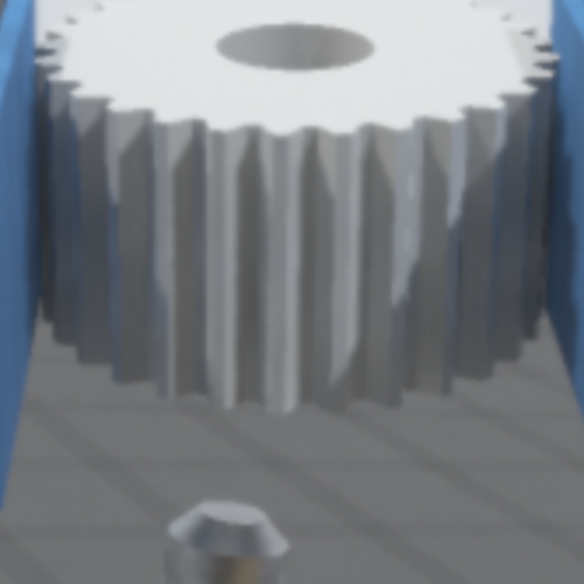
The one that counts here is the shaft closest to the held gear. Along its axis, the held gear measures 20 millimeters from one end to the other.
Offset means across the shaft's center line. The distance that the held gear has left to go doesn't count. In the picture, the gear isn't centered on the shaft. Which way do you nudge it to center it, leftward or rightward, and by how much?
Leftward, 1.9 mm

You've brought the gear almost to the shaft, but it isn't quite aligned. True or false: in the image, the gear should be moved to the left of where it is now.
True

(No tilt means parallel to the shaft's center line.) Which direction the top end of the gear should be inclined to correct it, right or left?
It should be inclined to the right.

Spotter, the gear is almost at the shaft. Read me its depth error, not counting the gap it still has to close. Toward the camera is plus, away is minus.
-7.1 mm

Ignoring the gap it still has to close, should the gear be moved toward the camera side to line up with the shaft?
Yes

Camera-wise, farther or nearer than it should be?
Farther

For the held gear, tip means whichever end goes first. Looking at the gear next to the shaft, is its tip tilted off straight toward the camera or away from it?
Its tip is tilted off away from the camera.
